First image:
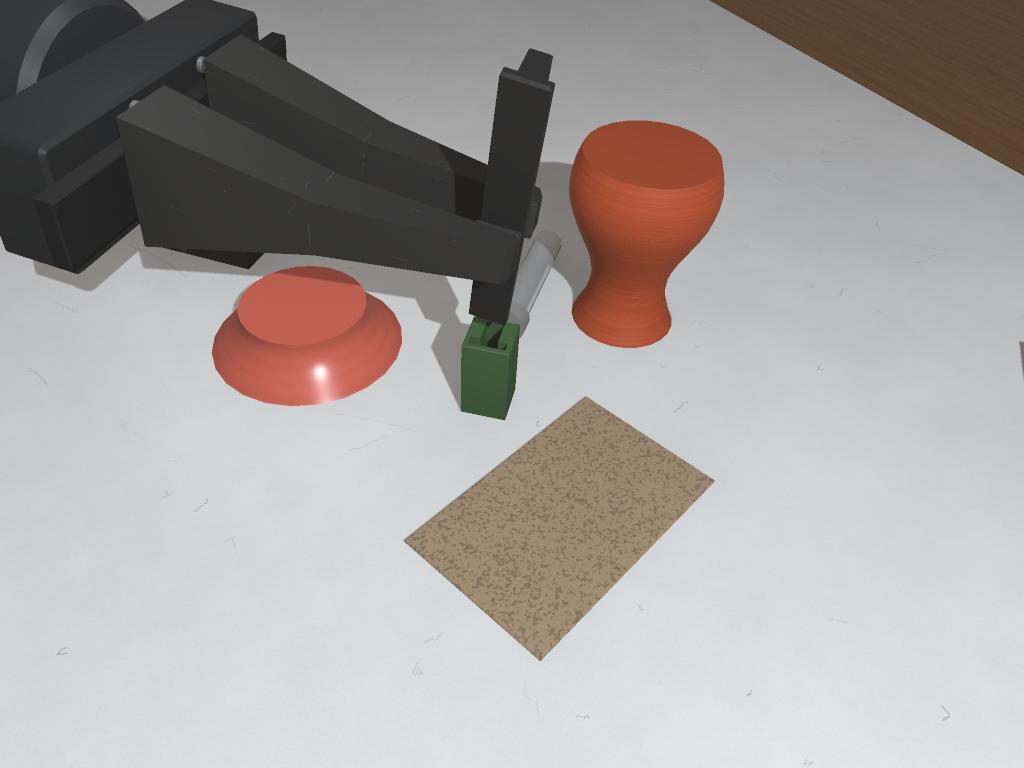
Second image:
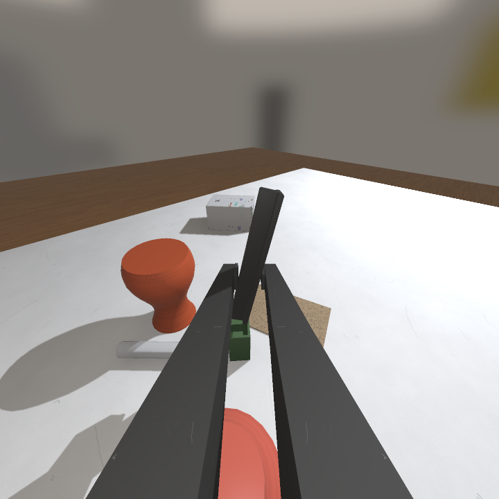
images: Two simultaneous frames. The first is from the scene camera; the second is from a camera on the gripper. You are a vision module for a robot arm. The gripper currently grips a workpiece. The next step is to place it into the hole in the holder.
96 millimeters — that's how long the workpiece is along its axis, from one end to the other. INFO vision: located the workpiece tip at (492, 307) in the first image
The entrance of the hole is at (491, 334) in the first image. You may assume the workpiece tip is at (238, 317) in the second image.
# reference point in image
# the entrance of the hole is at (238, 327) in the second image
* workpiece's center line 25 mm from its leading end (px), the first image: (500, 258)
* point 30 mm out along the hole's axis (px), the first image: (494, 264)
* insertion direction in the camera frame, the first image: [-0.05, 0.71, 0.70]
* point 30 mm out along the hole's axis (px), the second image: (238, 301)
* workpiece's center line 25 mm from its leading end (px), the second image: (245, 291)
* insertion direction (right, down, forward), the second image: [-0.01, 0.83, 0.56]
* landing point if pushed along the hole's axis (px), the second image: (238, 327)
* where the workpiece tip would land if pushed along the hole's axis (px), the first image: (491, 334)
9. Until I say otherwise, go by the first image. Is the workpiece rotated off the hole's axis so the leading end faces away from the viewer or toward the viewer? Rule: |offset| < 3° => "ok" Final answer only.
away
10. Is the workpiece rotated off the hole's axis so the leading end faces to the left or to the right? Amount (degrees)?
4° left
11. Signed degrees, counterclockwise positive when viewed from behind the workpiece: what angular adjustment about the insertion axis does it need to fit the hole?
+4
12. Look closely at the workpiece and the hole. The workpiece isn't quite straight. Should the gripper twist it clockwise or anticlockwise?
anticlockwise
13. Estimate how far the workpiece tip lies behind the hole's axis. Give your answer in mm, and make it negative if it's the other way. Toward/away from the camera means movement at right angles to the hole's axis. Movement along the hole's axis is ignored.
+0.1
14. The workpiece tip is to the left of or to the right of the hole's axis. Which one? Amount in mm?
0.1 mm right
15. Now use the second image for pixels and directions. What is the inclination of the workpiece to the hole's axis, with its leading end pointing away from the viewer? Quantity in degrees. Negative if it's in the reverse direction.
-7
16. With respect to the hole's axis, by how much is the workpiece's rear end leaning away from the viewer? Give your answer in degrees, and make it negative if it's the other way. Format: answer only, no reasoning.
+7
